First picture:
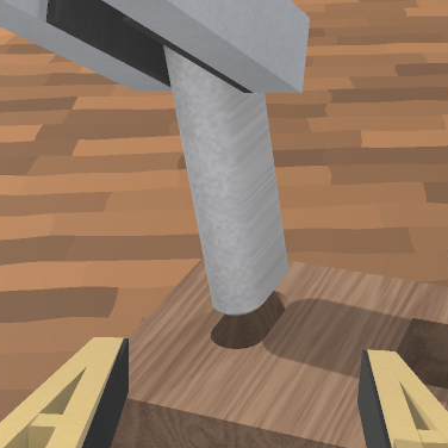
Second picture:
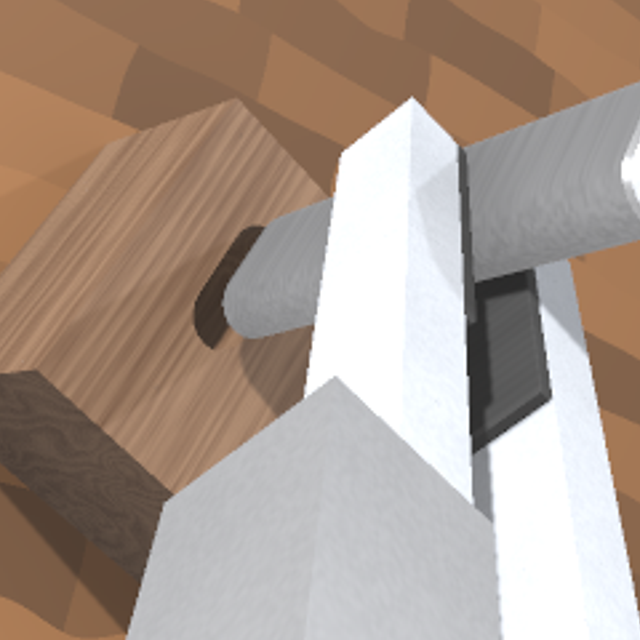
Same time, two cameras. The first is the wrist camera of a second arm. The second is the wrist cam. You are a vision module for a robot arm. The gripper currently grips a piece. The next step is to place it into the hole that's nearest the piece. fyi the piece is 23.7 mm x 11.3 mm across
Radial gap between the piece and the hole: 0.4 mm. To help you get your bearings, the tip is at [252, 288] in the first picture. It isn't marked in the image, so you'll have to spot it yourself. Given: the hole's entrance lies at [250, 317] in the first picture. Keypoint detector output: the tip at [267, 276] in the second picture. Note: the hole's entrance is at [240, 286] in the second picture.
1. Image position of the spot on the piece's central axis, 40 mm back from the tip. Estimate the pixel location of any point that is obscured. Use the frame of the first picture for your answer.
[222, 108]

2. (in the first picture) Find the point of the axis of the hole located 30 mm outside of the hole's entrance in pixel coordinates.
[241, 192]

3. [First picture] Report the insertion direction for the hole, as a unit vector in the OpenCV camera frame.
[0.02, 0.84, 0.55]

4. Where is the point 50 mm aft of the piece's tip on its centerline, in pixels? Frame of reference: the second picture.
[453, 217]

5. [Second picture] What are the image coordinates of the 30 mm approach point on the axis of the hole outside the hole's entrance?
[350, 266]

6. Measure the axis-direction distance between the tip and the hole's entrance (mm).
6.6 mm

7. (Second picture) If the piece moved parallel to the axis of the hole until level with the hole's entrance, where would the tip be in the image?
[245, 280]

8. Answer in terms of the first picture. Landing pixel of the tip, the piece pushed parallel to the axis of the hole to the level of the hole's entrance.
[253, 314]

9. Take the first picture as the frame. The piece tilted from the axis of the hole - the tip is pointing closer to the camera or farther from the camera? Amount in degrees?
Closer, 2.4°

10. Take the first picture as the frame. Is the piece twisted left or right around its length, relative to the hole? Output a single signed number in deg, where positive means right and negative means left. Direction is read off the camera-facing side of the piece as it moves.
-0.9

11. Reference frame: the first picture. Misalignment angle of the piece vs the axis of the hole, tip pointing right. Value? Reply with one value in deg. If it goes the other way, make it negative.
+4.8

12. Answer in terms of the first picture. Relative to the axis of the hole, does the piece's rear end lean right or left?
Left

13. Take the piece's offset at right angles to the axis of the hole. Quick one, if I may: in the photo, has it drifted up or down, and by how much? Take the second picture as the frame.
Up, 0.9 mm
